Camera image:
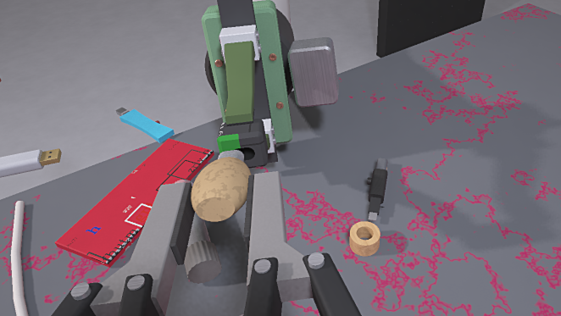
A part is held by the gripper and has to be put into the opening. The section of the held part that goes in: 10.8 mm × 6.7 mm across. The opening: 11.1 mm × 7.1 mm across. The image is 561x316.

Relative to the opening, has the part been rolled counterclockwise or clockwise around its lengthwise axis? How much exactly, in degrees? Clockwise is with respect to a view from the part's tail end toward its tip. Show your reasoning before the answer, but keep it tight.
Across its tip, its midline runs from (219, 158) to (243, 156)
Matched to the opening, that would run from (219, 158) to (243, 156)
So it's rolled about 0°
Answer: 0 degrees
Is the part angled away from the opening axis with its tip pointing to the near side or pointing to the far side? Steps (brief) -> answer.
If it were straight, the part would be seen about 31° from end-on
It's seen about 26° from end-on
Its tail end leans 31 - 26 = 5° to the near side, so its tip points to the far side
Answer: far side
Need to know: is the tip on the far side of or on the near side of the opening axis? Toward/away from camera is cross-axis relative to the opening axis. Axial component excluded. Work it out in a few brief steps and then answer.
Tip at (231, 157), opening at (243, 154)
Gap along the axis ≈ 21.8 mm
Pushed straight in, it lands at (235, 133)
Its miss has a component of 19.5 px to the near side
Scale that way ≈ 1.85 px/mm
Offset = 19.5 / 1.85 = 10.5 mm
Answer: near side
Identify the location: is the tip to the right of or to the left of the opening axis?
left
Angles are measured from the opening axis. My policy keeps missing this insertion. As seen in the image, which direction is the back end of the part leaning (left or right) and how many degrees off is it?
Left, 3 degrees
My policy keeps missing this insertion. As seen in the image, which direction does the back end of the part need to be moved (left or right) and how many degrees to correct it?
Right, 3 degrees
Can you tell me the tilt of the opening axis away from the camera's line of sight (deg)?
30
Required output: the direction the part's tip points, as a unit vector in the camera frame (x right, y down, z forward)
[-0.09, -0.36, 0.93]
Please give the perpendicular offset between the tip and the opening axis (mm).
11.7
